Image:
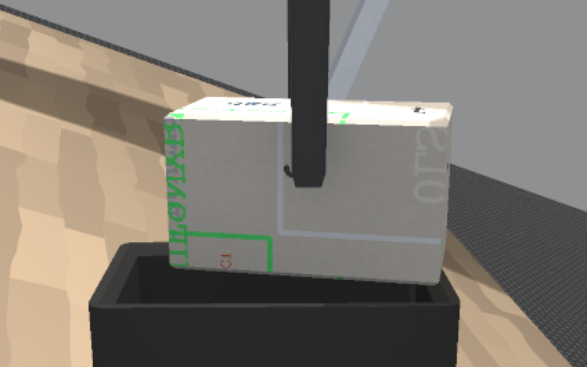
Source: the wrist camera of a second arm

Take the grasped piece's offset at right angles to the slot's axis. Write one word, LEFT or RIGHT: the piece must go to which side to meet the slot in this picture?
LEFT

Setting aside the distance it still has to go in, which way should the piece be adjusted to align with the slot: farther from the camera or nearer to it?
Farther

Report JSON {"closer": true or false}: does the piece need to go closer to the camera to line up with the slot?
{"closer": false}
